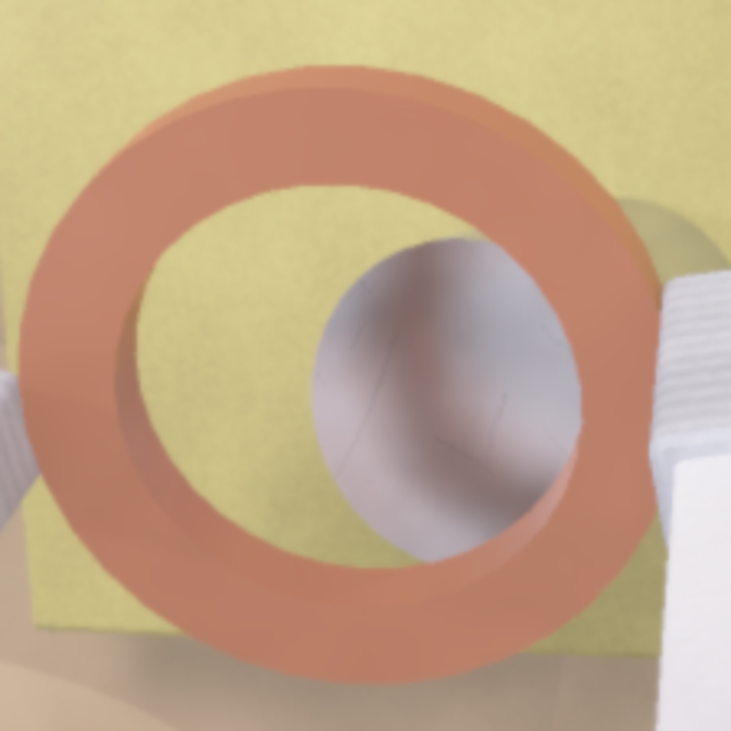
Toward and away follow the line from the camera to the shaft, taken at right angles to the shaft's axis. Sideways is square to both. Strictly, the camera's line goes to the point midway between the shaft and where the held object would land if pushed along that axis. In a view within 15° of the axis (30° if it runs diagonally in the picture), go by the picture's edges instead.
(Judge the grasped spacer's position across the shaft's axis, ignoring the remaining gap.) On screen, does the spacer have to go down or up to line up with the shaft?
Down
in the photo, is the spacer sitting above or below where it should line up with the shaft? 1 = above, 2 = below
1
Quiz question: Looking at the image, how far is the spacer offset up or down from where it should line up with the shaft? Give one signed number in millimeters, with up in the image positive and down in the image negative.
+5 mm
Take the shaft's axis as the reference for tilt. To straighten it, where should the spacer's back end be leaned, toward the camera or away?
It should be leaned away from the camera.
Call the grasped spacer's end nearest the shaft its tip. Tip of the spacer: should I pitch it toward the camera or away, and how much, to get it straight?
Toward, 8°
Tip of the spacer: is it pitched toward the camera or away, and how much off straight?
Away, 8°
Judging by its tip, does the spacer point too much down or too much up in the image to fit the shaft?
up
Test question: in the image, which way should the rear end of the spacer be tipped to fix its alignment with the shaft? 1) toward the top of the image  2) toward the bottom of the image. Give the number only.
1
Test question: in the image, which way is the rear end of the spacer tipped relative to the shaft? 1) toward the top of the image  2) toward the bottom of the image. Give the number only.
2
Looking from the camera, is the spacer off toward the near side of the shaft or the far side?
Near side
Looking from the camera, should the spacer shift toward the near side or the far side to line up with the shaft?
Far side
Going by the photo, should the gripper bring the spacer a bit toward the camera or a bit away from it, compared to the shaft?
A bit away from the camera, 3 mm.
